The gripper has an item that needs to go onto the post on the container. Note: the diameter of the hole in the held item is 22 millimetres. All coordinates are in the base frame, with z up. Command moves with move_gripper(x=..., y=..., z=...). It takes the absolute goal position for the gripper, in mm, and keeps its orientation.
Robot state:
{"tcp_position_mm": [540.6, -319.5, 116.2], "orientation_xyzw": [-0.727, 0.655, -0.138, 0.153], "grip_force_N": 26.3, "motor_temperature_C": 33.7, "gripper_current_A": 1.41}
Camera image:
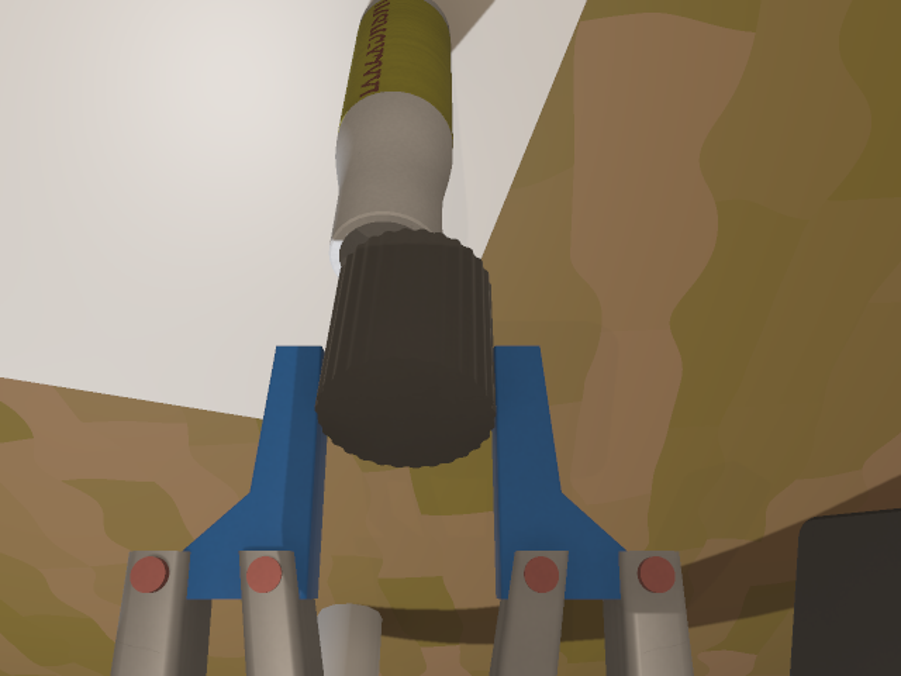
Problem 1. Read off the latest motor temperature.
33.7 C
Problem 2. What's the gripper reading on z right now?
116.2
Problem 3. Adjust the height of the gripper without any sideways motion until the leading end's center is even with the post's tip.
move_gripper(x=540.6, y=-319.5, z=108.3)
